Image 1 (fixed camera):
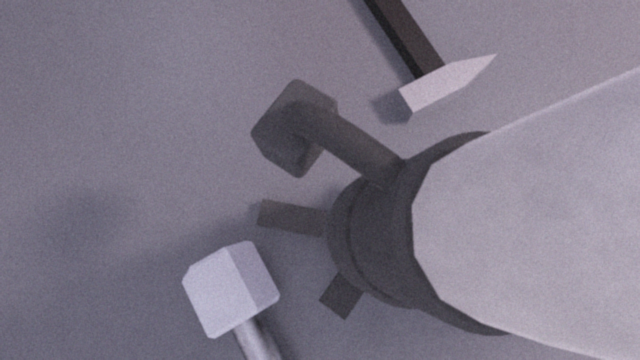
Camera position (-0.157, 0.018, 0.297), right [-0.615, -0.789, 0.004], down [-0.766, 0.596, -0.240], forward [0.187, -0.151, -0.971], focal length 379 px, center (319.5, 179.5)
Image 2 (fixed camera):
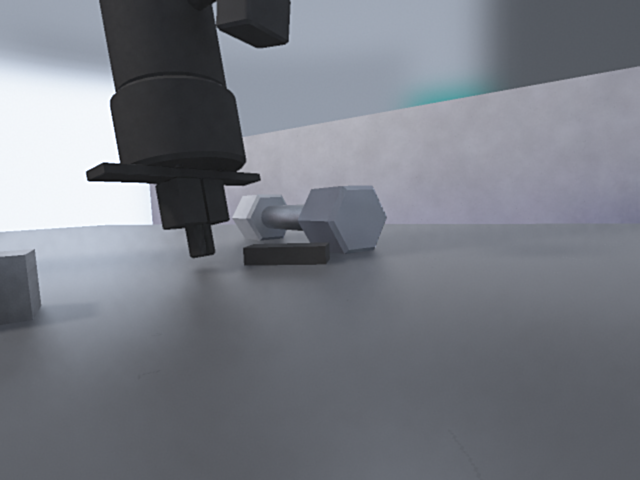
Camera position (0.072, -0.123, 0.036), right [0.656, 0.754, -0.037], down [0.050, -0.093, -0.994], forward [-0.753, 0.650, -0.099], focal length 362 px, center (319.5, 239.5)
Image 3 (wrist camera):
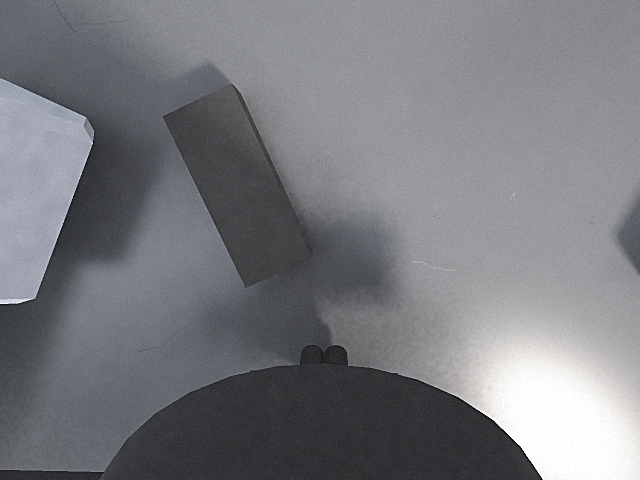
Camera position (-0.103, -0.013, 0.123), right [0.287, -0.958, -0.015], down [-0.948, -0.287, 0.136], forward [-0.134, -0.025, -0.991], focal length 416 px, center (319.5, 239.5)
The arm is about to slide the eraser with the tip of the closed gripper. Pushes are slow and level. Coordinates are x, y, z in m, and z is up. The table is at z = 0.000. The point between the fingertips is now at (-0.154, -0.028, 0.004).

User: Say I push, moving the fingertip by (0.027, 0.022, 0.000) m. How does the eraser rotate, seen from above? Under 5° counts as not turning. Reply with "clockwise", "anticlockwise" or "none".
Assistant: none

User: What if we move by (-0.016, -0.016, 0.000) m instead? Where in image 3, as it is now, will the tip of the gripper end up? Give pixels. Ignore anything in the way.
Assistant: (360, 423)

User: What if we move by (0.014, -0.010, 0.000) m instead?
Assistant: (371, 328)

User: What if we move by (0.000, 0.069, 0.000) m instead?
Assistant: (99, 295)

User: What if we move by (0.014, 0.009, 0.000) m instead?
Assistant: (309, 308)

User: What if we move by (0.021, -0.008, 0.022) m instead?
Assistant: (379, 327)
